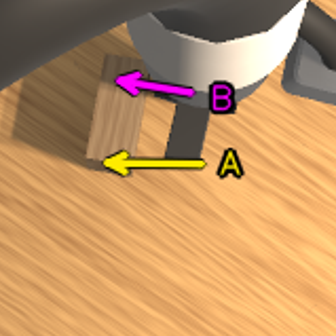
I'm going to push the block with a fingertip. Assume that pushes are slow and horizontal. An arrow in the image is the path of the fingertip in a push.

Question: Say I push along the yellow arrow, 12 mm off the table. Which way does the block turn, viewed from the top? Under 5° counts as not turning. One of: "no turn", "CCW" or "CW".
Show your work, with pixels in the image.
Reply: The push goes from [201, 164] to [108, 162].
In the image, it goes mostly left.
The center of mass is at [118, 115].
The push's line passes below the center of mass.
Pushing left, below the center of mass, turns it clockwise.
Answer: CW
